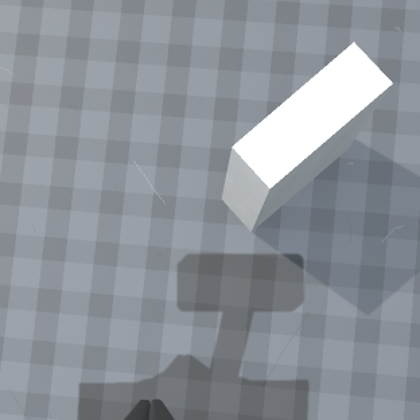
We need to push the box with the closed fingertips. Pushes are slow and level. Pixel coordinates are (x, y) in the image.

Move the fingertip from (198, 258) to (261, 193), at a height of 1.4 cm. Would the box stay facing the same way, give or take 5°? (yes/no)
yes
